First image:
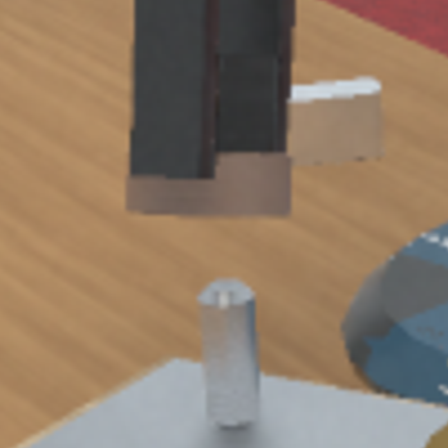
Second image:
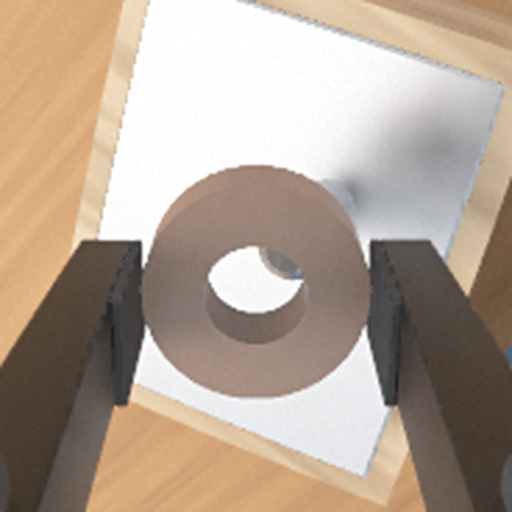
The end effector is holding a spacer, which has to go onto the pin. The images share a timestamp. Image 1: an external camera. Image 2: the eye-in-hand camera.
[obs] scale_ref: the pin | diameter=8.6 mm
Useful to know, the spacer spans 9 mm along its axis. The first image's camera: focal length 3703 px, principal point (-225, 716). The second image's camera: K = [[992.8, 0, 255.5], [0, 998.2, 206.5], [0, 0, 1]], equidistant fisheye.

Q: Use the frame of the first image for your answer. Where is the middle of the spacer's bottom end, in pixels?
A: (207, 213)
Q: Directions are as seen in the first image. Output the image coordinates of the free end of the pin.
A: (225, 285)
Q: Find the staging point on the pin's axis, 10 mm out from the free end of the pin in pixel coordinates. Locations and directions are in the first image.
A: (220, 223)
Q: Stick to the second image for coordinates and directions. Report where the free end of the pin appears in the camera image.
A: (285, 253)
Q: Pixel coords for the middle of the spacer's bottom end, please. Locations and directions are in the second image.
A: (255, 267)
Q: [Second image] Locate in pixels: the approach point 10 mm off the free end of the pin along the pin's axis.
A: (261, 279)
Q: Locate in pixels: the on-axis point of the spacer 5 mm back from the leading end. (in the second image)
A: (255, 283)
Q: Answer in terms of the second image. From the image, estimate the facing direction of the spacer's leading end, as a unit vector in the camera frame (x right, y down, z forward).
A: [0.00, -0.29, 0.96]
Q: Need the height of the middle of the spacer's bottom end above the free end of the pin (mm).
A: 12 mm
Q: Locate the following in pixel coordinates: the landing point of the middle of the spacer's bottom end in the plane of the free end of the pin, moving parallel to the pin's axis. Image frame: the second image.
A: (284, 238)
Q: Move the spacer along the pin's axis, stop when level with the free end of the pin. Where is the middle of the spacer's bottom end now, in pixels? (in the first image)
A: (212, 285)
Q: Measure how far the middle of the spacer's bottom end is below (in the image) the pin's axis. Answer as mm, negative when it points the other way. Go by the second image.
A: -2
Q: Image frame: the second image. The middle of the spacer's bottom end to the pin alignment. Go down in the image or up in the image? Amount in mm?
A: Down, 2 mm
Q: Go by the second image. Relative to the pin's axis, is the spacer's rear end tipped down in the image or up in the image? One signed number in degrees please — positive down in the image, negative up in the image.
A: 0
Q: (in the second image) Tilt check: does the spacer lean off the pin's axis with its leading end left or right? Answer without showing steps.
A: Left
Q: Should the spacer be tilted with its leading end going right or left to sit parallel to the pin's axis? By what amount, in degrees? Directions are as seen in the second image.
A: Right, 18°
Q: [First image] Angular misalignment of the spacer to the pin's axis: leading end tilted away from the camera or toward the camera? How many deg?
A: Toward, 17°
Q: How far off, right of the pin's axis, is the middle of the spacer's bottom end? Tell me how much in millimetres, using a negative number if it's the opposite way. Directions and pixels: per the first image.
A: -2
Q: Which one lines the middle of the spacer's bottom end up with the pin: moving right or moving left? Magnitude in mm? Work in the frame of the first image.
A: Right, 2 mm
